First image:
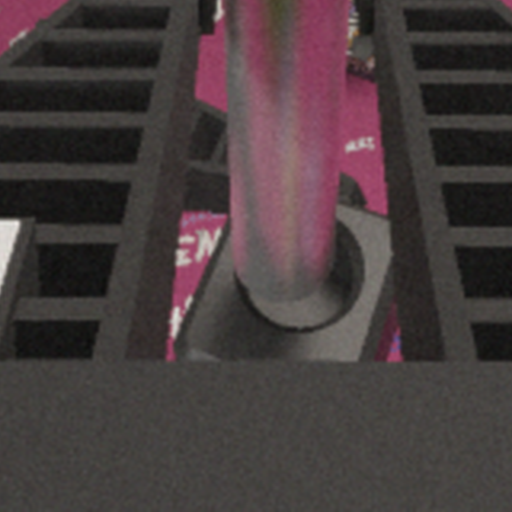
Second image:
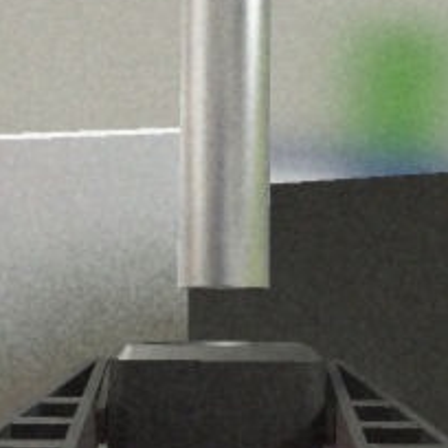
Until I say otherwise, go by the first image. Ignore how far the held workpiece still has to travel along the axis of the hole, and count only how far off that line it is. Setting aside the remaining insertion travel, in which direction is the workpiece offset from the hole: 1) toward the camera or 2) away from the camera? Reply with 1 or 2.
1

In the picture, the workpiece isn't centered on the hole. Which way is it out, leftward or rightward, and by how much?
Leftward, 3 mm

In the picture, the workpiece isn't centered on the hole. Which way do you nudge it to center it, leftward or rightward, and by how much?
Rightward, 3 mm

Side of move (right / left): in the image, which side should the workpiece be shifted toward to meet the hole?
Right
